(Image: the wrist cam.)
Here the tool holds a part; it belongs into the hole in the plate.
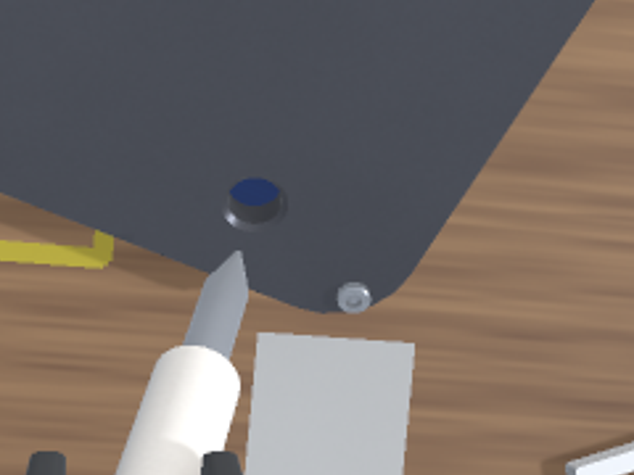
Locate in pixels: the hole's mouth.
(254, 204)

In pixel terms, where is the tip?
(238, 253)

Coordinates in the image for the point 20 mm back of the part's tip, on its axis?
(208, 345)

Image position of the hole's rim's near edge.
(254, 181)

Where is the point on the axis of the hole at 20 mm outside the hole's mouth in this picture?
(256, 293)

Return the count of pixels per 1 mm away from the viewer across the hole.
6.3

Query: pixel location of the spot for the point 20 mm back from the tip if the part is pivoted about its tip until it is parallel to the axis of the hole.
(238, 349)

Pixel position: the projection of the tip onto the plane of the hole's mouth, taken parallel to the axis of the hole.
(238, 219)

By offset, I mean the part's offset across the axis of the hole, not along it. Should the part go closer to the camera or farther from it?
Closer

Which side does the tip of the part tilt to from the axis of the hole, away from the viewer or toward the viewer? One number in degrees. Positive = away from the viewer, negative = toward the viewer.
+1.3
